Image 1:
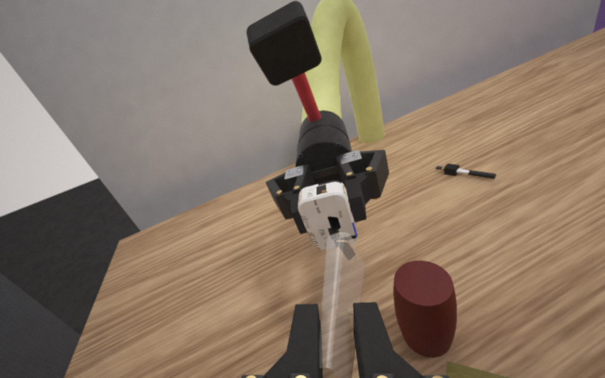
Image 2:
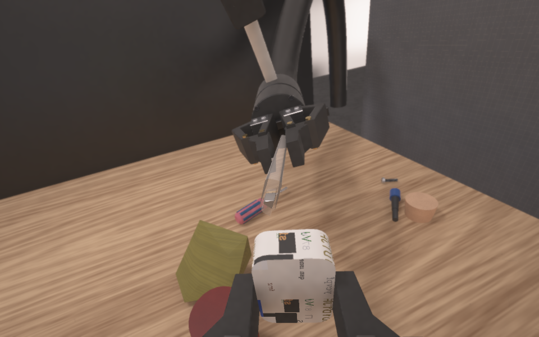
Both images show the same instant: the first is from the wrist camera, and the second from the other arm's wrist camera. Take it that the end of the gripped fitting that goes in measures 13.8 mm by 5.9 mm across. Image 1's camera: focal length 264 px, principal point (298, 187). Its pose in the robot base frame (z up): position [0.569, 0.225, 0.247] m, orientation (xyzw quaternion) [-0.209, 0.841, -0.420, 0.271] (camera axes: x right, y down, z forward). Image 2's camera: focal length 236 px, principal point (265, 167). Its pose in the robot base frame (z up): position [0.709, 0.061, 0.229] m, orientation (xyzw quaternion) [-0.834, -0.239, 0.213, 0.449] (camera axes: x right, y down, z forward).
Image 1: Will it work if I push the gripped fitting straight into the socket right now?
Not yet. Swing the gripped fitting's back end 9.6° to the right and 4.0° away from the viewer, pivoting on its leading end. Roll it 15.7° clockwise, as seen from its back end. Move the gripped fitting 7 mm to the left and 12 mm away from the viewer. Then guide it straight in.
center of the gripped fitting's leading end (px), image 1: (347, 240)
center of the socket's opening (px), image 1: (334, 223)
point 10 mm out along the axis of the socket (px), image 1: (335, 233)
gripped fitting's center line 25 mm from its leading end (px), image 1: (344, 274)
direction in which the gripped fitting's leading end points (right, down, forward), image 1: [0.23, -0.48, 0.85]
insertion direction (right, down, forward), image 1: [0.05, -0.53, 0.85]
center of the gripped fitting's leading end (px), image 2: (267, 207)
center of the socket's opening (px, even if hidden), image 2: (284, 263)
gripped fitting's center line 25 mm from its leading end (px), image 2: (274, 179)
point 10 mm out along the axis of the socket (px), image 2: (283, 246)
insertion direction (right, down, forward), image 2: [-0.04, 0.52, -0.85]
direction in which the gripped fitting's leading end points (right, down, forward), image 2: [-0.18, 0.60, -0.78]
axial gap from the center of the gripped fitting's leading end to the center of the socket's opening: 29 mm
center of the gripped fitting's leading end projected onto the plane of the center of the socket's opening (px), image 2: (265, 249)
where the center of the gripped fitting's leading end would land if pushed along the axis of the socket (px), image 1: (343, 208)
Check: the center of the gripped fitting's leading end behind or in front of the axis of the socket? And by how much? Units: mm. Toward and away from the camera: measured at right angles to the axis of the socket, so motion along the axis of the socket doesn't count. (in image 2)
in front, 10 mm
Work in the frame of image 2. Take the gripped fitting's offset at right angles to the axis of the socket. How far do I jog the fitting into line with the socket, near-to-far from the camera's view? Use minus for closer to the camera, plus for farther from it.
+10 mm
